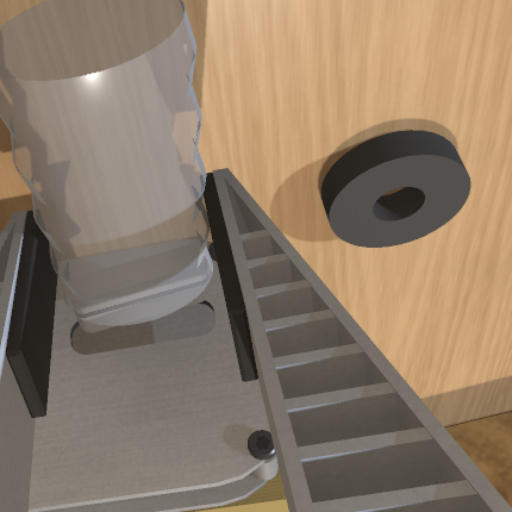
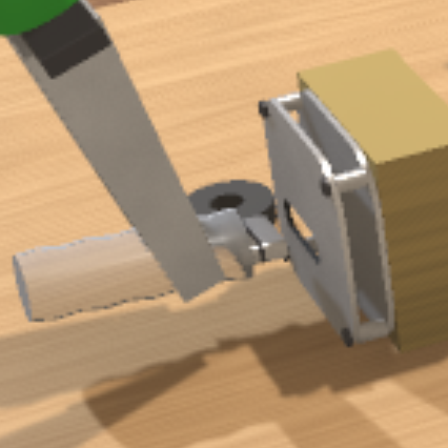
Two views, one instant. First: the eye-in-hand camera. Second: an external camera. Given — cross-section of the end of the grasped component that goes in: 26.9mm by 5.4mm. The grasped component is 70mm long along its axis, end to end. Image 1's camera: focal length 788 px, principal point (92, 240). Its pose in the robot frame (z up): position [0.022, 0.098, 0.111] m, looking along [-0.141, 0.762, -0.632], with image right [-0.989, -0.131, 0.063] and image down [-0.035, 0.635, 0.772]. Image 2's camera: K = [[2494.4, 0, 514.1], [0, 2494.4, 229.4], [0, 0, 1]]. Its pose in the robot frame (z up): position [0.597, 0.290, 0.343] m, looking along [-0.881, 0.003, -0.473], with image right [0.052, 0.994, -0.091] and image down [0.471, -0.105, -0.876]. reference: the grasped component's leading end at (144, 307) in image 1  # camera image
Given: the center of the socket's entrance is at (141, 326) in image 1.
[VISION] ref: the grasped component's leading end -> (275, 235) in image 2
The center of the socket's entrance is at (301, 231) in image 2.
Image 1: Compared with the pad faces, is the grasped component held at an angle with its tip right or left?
Left
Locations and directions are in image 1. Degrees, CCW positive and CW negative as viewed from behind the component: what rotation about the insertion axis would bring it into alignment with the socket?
-9°
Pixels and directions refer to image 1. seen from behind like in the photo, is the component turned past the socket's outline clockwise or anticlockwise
anticlockwise
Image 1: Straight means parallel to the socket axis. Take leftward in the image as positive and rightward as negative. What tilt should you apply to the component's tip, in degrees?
-2°
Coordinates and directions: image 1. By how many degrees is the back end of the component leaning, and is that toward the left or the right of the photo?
2°, toward the right.
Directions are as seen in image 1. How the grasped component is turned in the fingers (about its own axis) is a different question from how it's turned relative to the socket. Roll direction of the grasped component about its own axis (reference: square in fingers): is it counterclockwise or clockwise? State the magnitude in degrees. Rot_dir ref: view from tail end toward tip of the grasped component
Counterclockwise, 8°
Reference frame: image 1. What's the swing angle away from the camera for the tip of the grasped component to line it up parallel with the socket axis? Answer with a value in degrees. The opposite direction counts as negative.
-3
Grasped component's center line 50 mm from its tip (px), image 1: (107, 137)
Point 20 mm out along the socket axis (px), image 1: (125, 271)
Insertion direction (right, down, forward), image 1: [0.21, 0.61, 0.77]
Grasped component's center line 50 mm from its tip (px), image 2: (97, 272)
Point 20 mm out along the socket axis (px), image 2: (232, 250)
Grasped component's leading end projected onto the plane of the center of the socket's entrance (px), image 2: (299, 229)
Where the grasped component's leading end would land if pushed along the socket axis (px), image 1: (149, 325)
